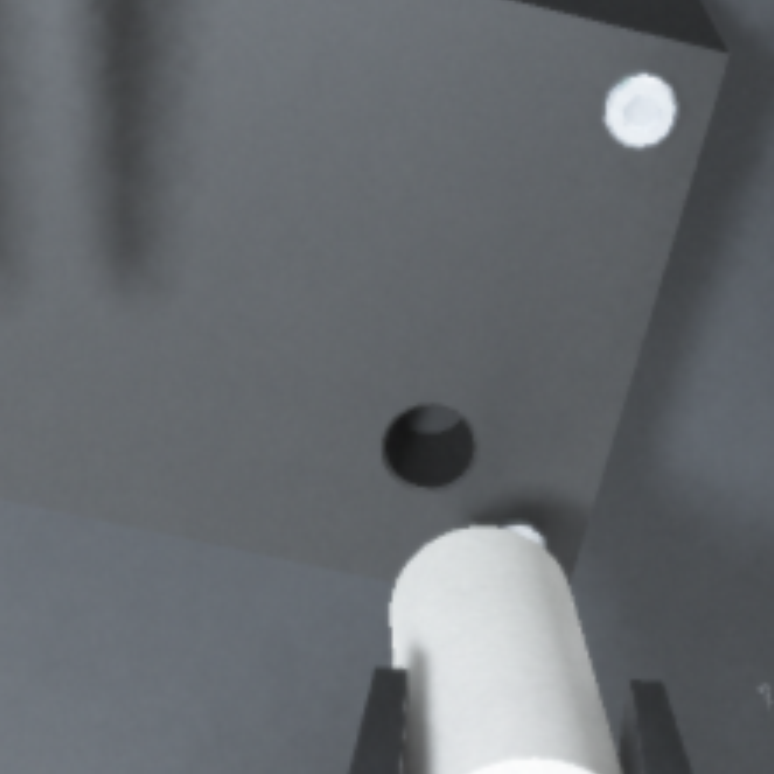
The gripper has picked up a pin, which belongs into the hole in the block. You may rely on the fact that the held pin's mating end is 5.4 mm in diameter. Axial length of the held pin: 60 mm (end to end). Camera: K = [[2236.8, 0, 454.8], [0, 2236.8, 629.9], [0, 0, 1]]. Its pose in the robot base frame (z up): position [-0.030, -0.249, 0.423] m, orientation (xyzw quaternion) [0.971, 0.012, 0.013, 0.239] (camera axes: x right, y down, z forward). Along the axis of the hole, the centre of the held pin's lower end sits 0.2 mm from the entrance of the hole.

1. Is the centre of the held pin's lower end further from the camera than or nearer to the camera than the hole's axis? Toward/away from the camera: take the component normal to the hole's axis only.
further
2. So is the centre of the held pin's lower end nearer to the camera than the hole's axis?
no
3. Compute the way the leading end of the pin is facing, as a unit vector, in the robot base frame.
[-0.04, -0.07, -1.00]
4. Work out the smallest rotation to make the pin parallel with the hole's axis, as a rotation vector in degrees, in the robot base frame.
[4, -2, 0]
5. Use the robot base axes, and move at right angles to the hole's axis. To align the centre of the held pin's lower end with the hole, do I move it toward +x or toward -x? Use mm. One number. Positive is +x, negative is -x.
-3.1
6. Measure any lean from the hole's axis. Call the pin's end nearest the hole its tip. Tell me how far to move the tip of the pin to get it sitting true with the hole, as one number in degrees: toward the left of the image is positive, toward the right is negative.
-3°
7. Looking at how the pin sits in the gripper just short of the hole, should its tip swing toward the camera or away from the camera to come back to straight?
Its tip should swing 4° toward the camera.
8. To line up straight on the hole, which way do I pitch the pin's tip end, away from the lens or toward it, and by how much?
Toward the lens, 4°
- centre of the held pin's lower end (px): (464, 521)
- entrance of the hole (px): (429, 449)
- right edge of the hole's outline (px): (474, 447)
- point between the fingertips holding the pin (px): (514, 717)
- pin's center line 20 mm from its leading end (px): (482, 615)
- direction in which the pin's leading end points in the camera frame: [-0.06, -0.40, 0.92]
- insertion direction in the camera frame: [-0.02, -0.46, 0.89]
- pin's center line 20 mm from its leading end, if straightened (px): (471, 633)
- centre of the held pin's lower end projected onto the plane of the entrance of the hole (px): (464, 520)
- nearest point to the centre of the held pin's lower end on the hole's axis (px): (429, 450)
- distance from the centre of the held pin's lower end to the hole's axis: 7.1 mm
